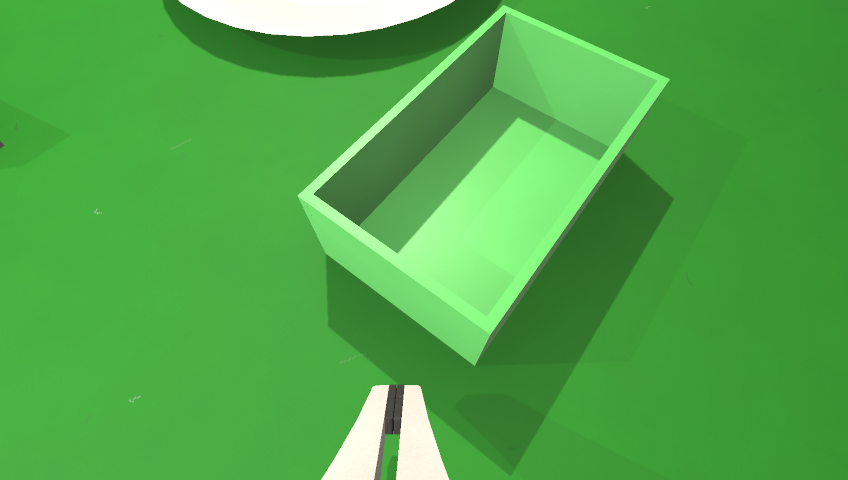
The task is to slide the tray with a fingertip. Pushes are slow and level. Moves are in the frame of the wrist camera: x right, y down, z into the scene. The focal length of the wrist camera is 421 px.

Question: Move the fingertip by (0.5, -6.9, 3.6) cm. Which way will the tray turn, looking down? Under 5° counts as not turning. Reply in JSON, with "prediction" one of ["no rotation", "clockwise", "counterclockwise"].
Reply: {"prediction": "clockwise"}

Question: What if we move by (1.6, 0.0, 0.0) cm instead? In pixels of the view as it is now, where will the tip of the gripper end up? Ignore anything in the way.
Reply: (443, 391)

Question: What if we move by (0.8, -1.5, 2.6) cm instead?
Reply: (420, 330)

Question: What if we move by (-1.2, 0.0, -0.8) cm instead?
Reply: (359, 400)

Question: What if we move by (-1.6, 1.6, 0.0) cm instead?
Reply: (348, 437)

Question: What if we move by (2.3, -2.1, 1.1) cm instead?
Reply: (463, 324)
